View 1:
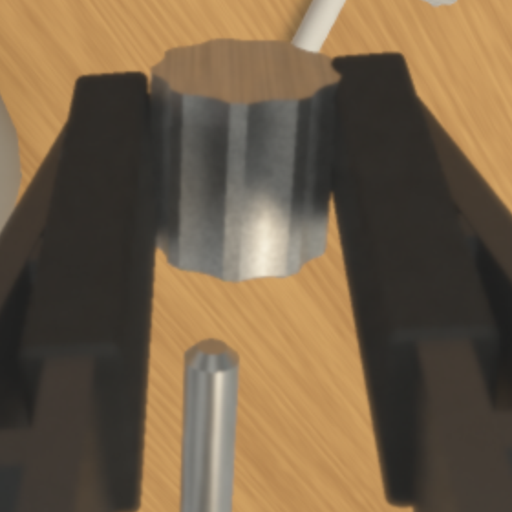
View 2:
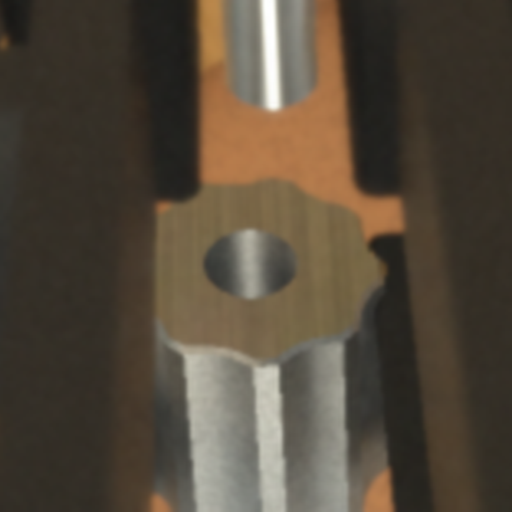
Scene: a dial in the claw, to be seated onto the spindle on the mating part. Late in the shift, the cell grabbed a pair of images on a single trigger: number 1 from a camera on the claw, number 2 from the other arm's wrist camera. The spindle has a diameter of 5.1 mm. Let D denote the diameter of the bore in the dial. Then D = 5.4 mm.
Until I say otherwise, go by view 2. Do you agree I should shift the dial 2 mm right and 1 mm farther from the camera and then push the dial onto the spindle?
Yes. It's already straight, so go ahead.
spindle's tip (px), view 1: [212, 346]
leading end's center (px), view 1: [236, 240]
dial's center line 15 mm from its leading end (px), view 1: [244, 76]
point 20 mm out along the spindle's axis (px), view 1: [220, 145]
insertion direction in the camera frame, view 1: [0.02, 0.88, 0.47]
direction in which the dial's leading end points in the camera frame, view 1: [0.02, 0.88, 0.47]
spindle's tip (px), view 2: [272, 93]
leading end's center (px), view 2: [250, 263]
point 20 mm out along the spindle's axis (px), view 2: [285, 350]
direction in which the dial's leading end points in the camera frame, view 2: [-0.11, -0.85, -0.52]
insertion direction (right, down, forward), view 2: [-0.11, -0.85, -0.52]
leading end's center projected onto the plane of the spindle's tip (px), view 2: [241, 109]
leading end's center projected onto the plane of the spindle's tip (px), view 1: [231, 354]
